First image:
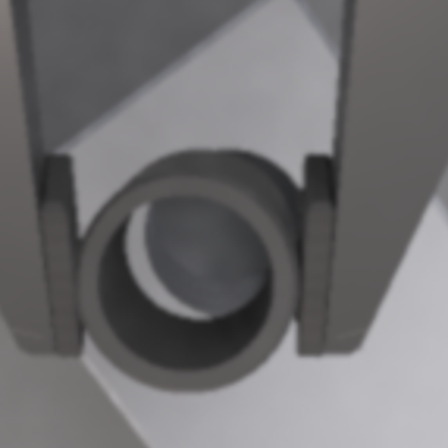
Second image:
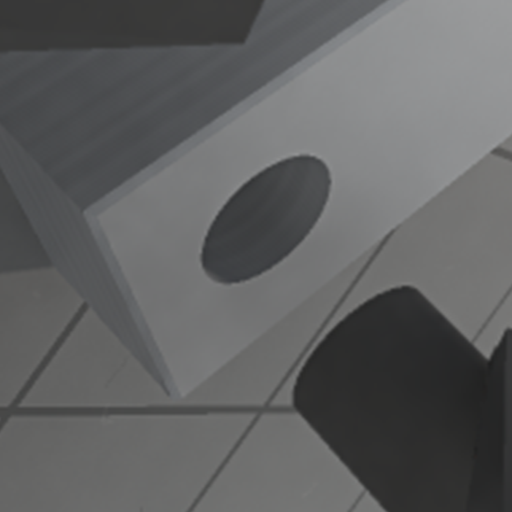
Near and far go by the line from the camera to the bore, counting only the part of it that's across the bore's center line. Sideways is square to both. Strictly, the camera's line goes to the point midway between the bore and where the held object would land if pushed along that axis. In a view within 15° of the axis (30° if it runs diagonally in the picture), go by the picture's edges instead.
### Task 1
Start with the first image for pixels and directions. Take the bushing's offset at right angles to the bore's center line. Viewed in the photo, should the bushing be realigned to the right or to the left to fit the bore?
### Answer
Right
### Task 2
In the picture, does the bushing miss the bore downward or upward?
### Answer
It misses upward in the picture.
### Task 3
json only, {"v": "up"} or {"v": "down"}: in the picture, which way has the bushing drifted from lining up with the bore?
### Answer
{"v": "up"}
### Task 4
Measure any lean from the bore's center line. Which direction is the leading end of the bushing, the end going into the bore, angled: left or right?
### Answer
right
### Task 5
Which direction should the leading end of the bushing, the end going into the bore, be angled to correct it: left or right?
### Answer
left
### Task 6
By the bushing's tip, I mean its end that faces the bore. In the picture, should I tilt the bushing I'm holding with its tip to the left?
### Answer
Yes
